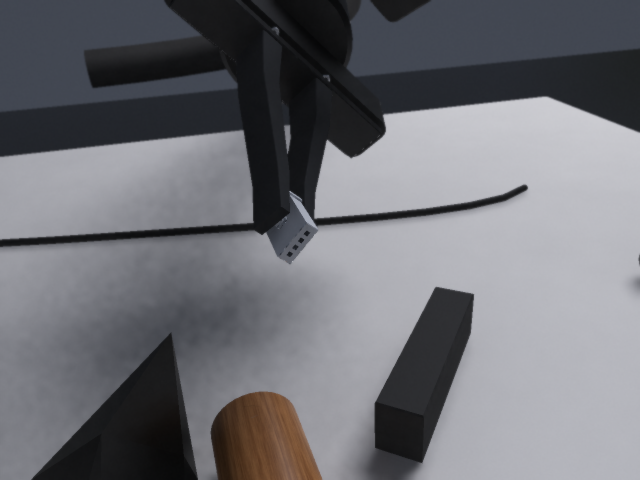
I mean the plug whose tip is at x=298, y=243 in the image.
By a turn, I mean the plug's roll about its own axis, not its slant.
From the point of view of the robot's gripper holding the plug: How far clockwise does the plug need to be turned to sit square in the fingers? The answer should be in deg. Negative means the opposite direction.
-2
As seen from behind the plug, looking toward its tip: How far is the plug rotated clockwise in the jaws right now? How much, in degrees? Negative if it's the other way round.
2
